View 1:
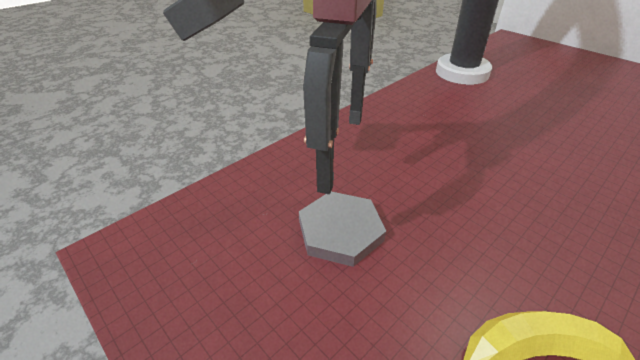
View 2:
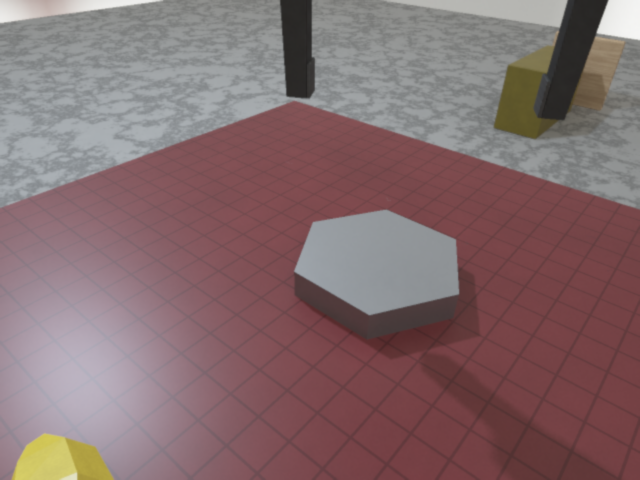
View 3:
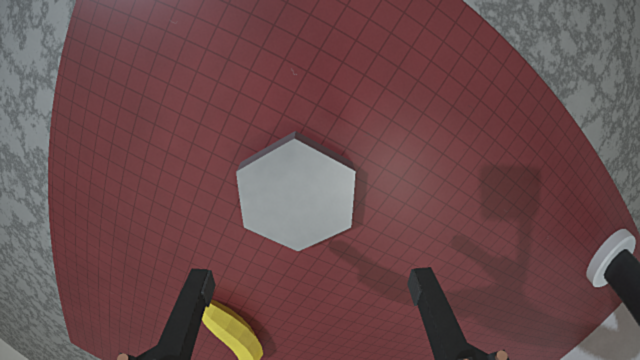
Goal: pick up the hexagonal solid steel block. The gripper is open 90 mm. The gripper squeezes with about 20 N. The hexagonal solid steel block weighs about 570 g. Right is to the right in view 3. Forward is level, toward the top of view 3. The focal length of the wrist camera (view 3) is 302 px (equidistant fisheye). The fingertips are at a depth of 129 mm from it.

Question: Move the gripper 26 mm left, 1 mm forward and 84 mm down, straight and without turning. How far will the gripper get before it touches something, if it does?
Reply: About 79 mm
